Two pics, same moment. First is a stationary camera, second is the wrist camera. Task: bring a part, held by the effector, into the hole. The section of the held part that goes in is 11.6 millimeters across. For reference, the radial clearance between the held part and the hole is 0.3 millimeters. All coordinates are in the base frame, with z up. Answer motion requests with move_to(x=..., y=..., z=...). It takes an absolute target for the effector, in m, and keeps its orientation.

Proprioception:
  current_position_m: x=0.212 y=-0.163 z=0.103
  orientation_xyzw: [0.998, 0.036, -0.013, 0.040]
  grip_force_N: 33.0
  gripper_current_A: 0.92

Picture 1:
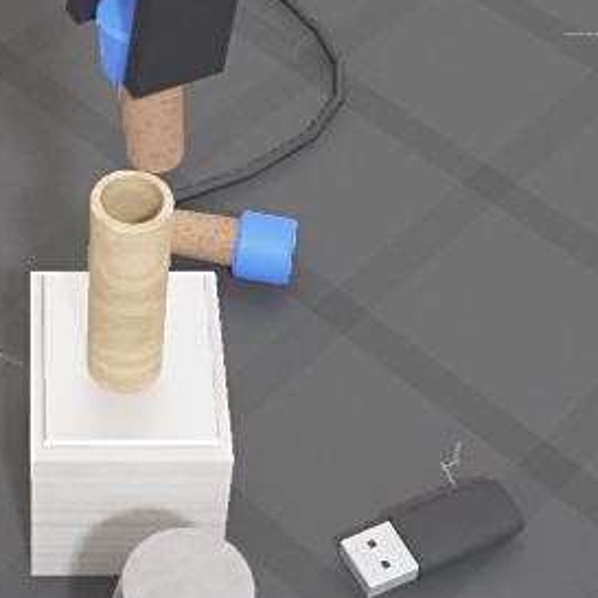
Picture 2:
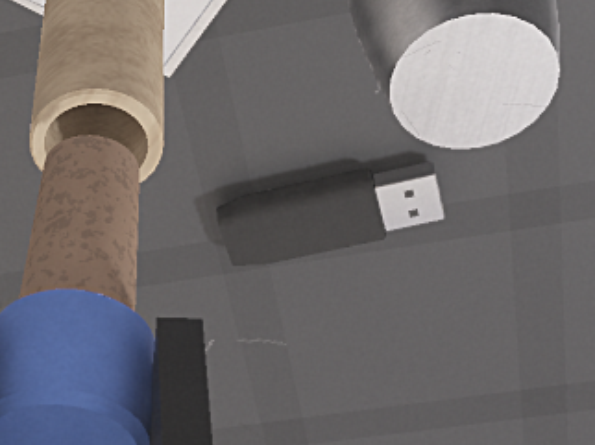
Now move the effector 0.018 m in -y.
move_to(x=0.212, y=-0.181, z=0.103)

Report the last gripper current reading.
0.92 A

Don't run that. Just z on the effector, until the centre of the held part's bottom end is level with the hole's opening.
move_to(x=0.212, y=-0.163, z=0.093)
